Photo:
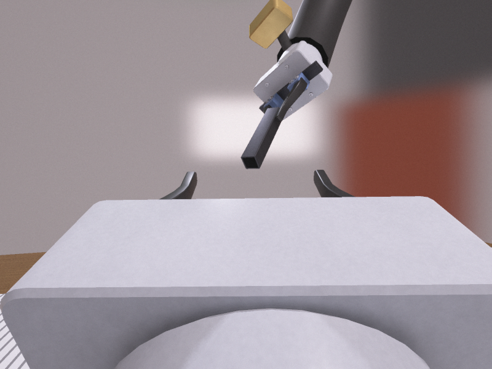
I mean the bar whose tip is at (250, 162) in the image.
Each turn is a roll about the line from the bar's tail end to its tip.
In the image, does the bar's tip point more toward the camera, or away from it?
Toward
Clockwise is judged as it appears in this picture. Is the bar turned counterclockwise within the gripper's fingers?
No
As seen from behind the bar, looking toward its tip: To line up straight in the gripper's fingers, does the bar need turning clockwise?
Yes
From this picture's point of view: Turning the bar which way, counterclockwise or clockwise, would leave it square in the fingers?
Counterclockwise
